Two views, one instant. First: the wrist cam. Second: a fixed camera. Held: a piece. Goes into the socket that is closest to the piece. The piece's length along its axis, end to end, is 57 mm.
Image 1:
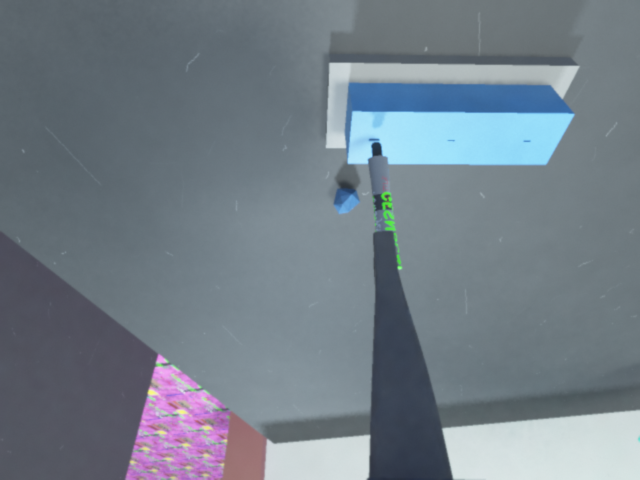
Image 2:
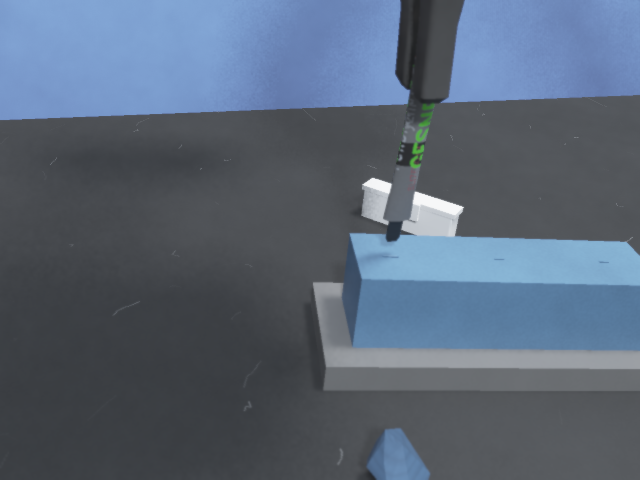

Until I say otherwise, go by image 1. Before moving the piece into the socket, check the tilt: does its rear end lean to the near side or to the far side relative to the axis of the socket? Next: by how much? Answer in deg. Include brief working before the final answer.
Tip at (376, 142)
30 mm back along its center line: (382, 202)
If it were straight, that would be at (385, 191)
The difference has a component of 10.9 px to the far side
At about 1.98 px/mm, that's 10.9 / 1.98 = 5.5 mm
Its rear end leans asin(5.5 / 30) = 11° that way, so its tip points to the near side
Answer: far side, 11°
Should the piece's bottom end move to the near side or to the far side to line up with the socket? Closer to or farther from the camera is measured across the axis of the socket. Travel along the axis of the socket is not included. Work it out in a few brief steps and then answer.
Image 1: tip at (376, 142), socket at (374, 139)
Image 2: tip at (391, 241), socket at (390, 256)
Let g be the gap along the axis, d the offset away from image 1's camera, and s the offset to the right in image 1
s ≈ 0.5 mm
In image 1 it looks 1.1 mm out along the axis: 0.58 g + 0.81 d = 1.1
In image 2 it looks 4.4 mm out along the axis: 0.87 g - 0.42 d + 0.26 s = 4.4
Solving: g = 4.1 mm, d = -1.6 mm
Answer: far side
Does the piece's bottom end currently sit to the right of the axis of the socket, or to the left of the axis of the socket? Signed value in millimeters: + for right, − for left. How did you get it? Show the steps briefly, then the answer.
Tip at (376, 142), socket at (374, 139)
Gap along the axis ≈ 4.1 mm
Pushed straight in, it lands at (374, 136)
Its miss has a component of 1.3 px right
Scale that way ≈ 2.43 px/mm
Offset = 1.3 / 2.43 = 0.5 mm
Answer: 0.5
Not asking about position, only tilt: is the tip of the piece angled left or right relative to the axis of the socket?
right
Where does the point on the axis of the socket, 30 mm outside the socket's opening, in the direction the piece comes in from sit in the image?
(383, 187)
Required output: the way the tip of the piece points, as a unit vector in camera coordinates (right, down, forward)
[-0.01, -0.86, 0.51]
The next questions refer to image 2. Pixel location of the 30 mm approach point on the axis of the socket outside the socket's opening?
(406, 160)
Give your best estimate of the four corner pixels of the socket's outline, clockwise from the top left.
(382, 255), (397, 255), (398, 257), (383, 257)
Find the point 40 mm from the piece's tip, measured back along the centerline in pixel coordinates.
(417, 120)
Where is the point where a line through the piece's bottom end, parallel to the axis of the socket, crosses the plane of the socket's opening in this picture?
(389, 253)
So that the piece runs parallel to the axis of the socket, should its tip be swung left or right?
right
